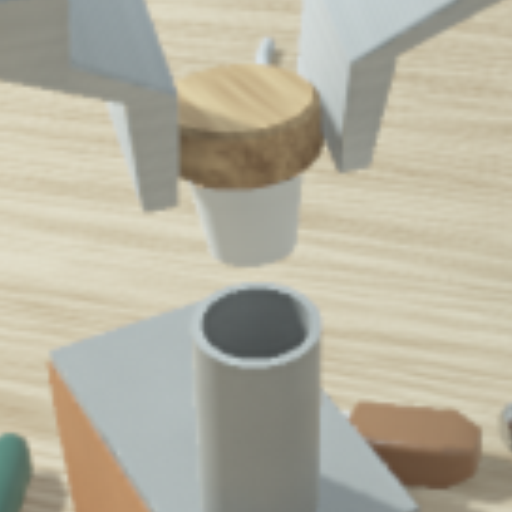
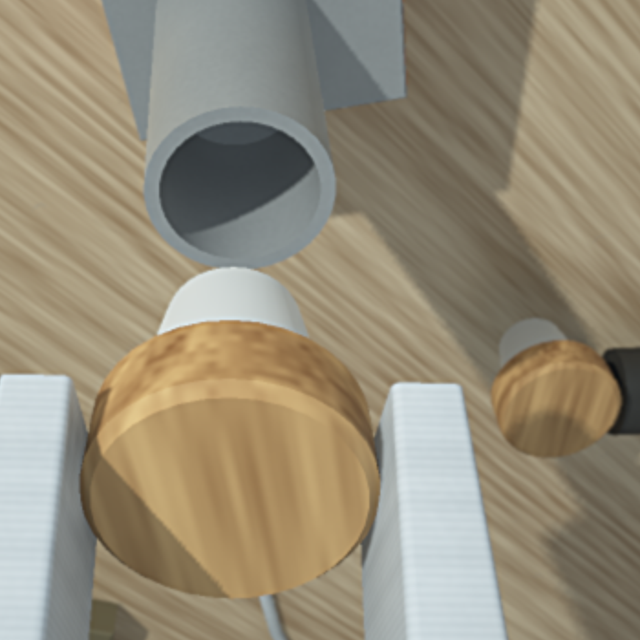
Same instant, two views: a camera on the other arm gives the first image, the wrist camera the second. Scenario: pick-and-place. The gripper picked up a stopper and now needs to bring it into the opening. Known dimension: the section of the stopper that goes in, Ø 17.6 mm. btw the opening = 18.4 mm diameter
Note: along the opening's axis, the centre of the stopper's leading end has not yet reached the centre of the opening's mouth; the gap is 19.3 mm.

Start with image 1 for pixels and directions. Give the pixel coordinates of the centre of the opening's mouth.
(256, 323)
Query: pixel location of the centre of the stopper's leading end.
(253, 244)
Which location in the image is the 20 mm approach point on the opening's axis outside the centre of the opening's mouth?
(255, 229)
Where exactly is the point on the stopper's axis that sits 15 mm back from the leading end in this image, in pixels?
(244, 161)
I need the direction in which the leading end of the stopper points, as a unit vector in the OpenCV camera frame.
[-0.01, 0.84, 0.55]
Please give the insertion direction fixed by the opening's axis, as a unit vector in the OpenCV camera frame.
[-0.10, 0.77, 0.64]
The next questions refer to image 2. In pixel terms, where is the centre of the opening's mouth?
(240, 194)
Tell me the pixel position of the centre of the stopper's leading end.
(233, 326)
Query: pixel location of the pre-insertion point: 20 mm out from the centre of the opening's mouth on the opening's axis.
(245, 310)
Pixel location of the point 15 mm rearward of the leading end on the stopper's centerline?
(231, 419)
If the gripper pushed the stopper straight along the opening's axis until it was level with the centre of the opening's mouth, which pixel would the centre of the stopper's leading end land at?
(229, 213)
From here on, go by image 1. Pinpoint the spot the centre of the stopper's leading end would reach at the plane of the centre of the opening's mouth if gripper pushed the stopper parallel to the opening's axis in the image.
(254, 334)
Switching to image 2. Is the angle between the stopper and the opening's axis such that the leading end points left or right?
right
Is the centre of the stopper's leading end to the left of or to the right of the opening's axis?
left
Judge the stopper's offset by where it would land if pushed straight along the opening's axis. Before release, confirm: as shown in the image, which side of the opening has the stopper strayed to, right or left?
Left
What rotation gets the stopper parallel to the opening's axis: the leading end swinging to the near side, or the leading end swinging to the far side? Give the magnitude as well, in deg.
8° to the near side
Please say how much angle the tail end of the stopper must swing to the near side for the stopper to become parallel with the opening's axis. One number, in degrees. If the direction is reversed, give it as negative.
-8
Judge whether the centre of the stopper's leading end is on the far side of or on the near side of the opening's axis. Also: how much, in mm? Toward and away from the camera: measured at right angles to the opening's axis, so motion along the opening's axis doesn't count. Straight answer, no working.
2.6 mm to the far side
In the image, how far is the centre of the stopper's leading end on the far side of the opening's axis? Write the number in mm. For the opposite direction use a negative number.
2.6
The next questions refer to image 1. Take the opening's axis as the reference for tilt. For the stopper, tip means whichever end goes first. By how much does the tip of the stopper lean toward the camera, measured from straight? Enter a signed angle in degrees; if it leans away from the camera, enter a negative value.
7°
